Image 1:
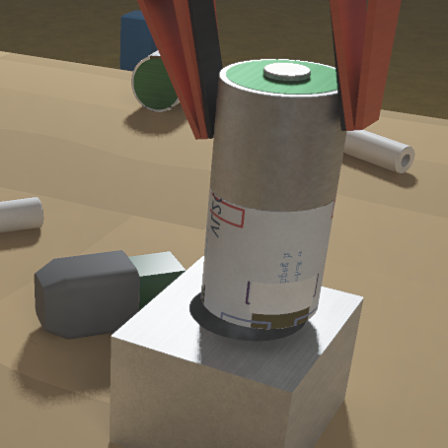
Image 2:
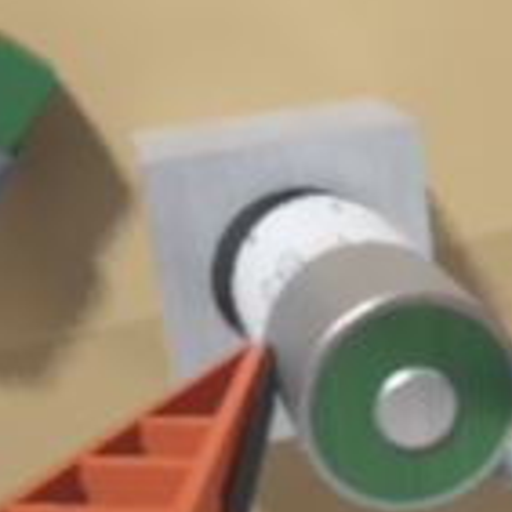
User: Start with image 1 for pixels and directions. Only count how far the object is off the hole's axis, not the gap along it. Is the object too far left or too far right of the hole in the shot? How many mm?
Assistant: Right, 2.3 mm
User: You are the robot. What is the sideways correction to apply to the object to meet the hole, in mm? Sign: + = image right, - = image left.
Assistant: -2.3 mm
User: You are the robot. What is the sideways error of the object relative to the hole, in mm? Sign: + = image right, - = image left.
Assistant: +2.3 mm
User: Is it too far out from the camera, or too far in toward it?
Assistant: Too far in toward the camera, 1.4 mm.
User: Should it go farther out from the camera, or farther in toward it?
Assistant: Farther out from the camera, 1.4 mm.
